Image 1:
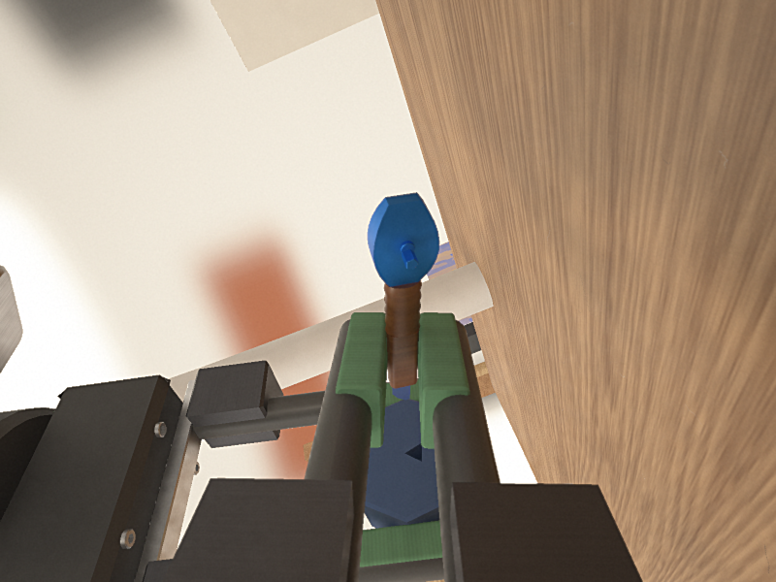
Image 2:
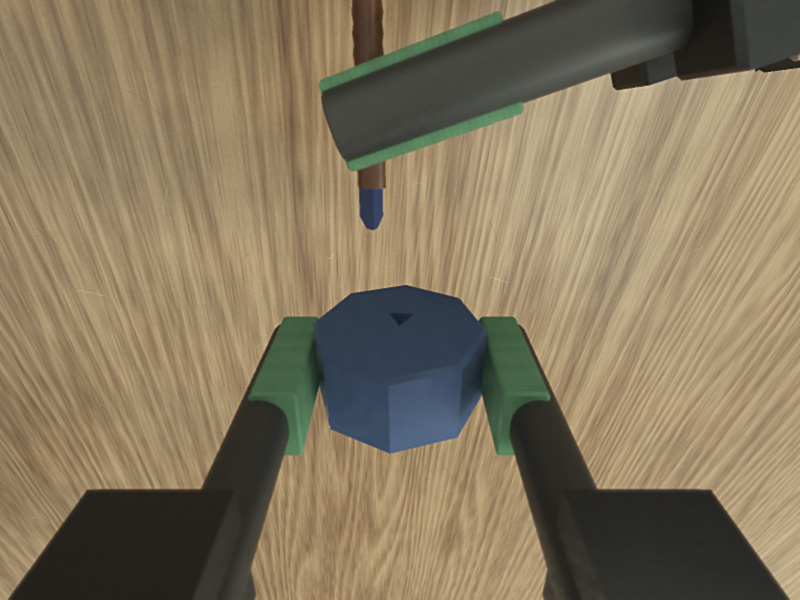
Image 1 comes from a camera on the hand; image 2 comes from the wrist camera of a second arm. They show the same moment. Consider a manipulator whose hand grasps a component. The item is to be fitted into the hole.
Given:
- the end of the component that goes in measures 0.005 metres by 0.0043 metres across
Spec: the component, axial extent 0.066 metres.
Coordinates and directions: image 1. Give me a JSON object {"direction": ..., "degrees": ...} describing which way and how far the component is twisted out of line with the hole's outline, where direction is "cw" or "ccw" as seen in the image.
{"direction": "ccw", "degrees": 15}
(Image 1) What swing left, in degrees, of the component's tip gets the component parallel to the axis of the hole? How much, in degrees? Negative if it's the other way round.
-9
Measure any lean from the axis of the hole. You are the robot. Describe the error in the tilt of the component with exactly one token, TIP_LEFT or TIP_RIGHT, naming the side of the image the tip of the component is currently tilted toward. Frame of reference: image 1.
TIP_LEFT
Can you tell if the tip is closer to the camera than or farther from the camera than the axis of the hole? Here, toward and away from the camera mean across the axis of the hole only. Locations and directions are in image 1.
Farther
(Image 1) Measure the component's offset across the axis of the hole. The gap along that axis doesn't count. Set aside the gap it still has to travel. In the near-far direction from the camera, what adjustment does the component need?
Move it nearer the camera.
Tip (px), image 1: (402, 397)
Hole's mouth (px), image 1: (416, 452)
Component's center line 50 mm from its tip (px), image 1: (402, 262)
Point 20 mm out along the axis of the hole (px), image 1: (405, 418)
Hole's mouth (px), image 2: (400, 317)
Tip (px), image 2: (372, 229)
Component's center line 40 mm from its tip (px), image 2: (367, 11)
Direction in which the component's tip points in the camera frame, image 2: [0.00, 0.94, 0.35]
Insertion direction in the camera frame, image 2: [0.01, 0.86, 0.50]
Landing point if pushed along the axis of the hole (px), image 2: (375, 317)
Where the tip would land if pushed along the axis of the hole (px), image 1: (414, 435)
